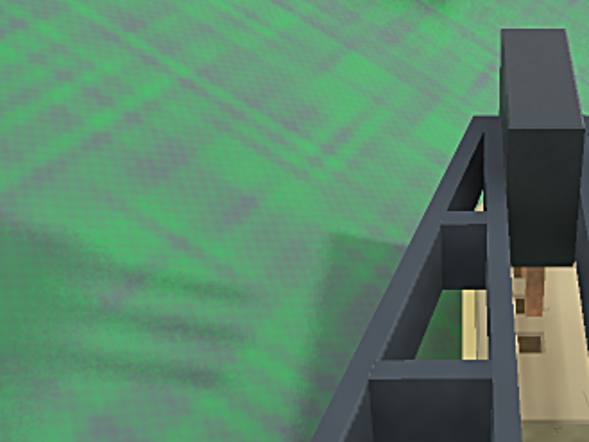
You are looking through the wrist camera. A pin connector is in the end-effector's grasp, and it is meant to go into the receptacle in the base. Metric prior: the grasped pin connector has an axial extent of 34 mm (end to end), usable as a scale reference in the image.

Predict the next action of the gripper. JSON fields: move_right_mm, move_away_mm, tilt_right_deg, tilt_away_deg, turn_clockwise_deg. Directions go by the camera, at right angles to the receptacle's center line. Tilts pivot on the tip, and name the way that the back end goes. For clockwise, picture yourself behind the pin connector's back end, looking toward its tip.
{"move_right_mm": -0.3, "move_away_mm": -0.2, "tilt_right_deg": 0, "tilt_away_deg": 0, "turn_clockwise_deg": 0}
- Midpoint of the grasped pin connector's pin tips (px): [530, 272]
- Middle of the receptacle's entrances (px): [526, 303]
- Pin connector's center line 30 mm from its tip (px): [538, 96]
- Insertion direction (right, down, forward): [0.00, 0.82, 0.57]
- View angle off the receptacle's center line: 47°
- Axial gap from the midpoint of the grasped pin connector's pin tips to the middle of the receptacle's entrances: 6.0 mm
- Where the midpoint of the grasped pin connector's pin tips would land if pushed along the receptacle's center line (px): [528, 303]
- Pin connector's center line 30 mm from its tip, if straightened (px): [538, 96]
